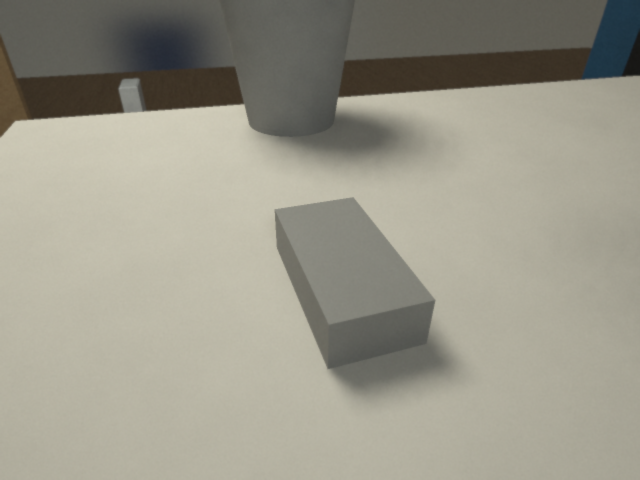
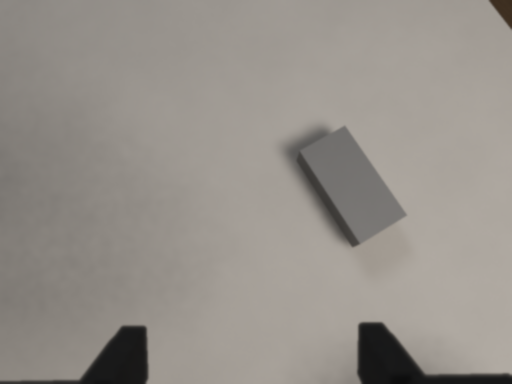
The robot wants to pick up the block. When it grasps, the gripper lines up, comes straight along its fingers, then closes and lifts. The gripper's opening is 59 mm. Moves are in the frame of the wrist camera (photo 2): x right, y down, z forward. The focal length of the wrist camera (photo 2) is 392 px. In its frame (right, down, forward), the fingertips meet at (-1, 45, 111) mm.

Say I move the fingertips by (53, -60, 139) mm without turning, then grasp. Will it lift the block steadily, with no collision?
Yes

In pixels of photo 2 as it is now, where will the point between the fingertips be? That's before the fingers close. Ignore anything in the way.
(337, 168)
